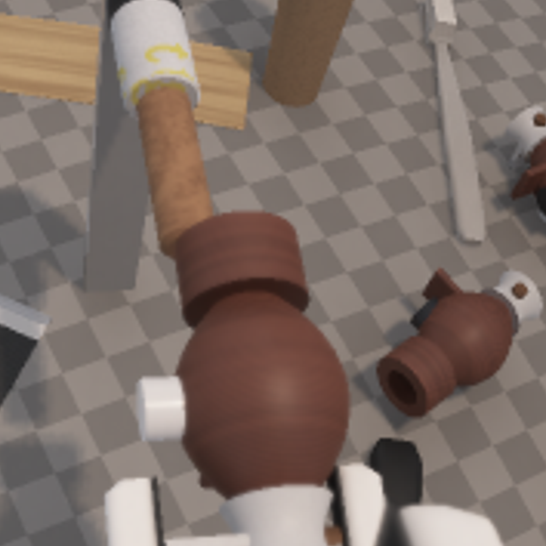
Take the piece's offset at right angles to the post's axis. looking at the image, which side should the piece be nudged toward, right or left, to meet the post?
left

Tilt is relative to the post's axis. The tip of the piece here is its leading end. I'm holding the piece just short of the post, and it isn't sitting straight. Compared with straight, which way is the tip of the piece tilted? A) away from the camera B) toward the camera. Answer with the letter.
B

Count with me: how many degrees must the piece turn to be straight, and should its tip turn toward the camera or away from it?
3 degrees, away from the camera.

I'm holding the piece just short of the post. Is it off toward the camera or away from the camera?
It's off toward the camera.

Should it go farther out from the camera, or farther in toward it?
Farther out from the camera, 12.0 mm.

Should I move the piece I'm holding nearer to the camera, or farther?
I should move it farther.
